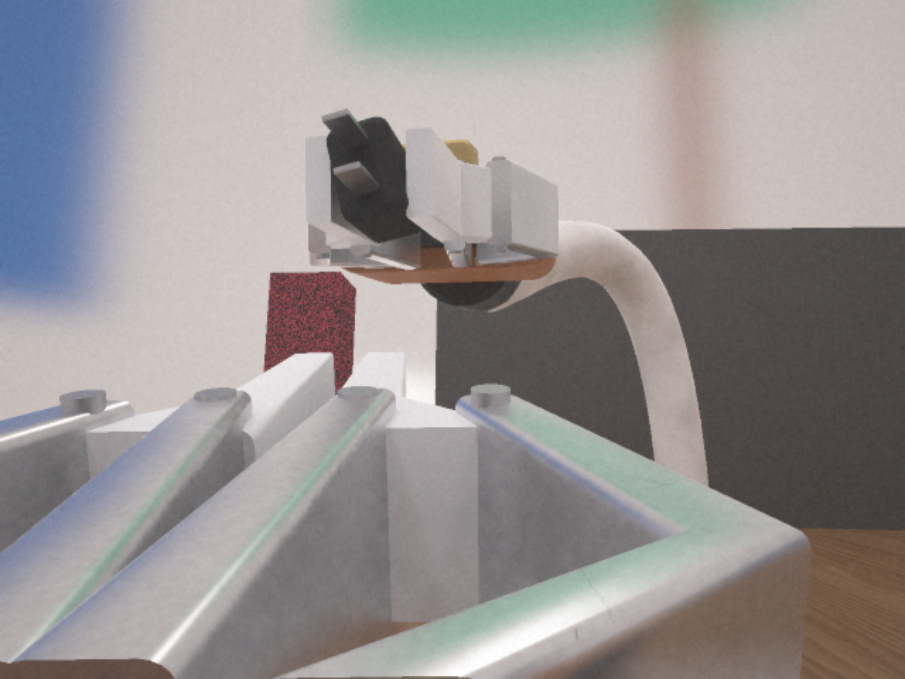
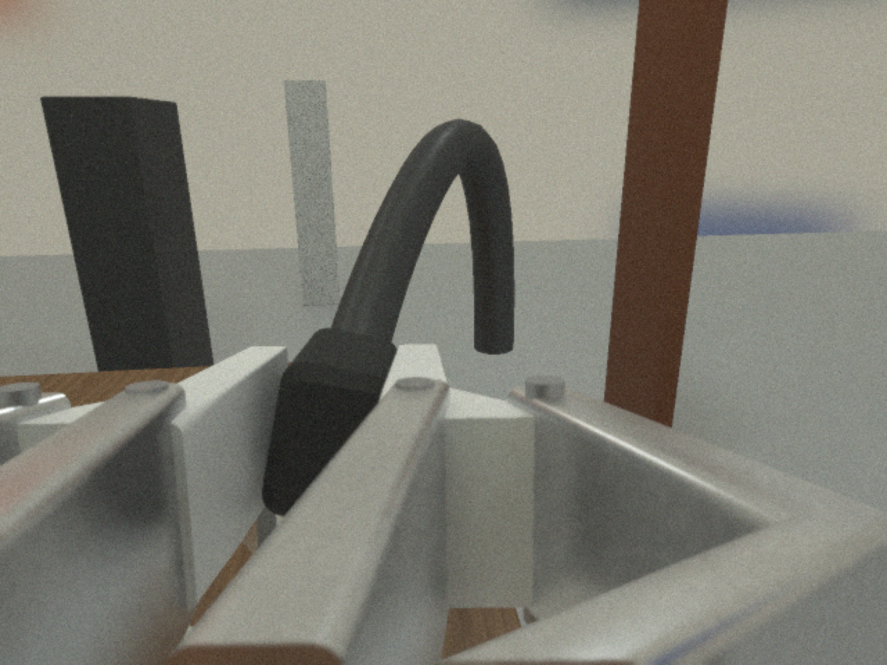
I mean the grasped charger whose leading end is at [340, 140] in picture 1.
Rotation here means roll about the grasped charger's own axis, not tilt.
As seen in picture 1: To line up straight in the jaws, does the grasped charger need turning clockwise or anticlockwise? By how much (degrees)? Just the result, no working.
Clockwise, 13°
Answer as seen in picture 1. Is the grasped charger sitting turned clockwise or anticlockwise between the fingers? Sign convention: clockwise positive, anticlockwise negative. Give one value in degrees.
-13
